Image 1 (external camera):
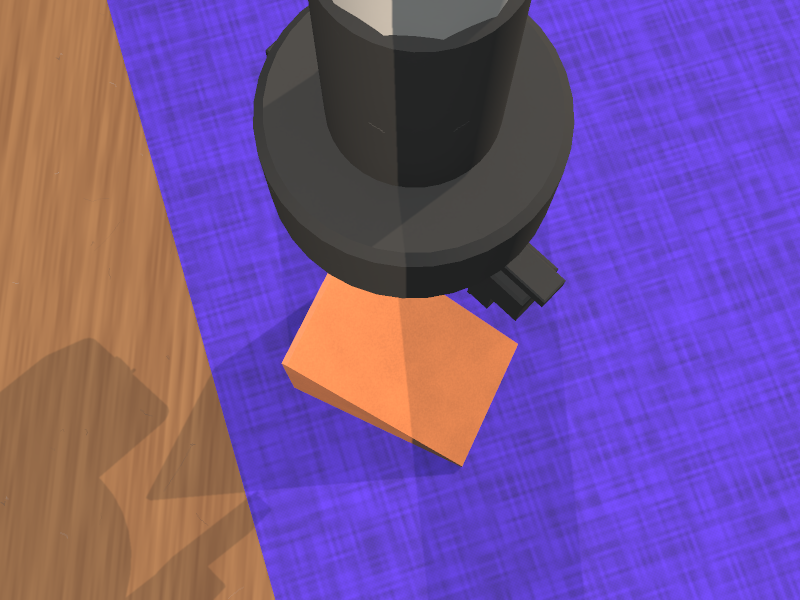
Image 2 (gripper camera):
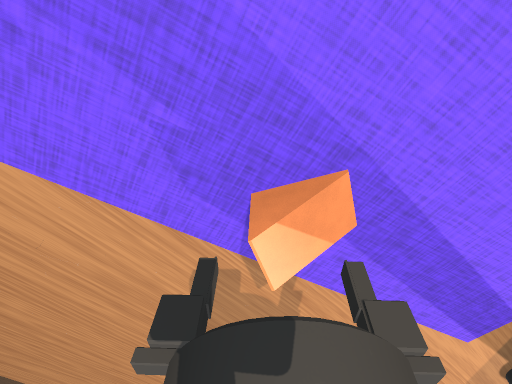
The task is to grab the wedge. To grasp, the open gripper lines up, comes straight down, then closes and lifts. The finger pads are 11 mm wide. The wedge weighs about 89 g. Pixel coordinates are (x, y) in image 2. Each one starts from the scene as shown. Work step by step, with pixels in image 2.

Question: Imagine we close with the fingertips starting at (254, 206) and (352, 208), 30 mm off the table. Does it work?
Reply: Way in: clear.
The fingers overlap it by 6 mm from their tips.
They only catch its edge, so the first finger pushes it aside.
Answer: No.

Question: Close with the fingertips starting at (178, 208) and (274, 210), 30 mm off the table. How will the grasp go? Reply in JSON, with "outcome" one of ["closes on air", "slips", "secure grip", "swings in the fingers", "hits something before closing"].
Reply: Way in: a finger hits the wedge at (275, 224).
Answer: {"outcome": "hits something before closing"}
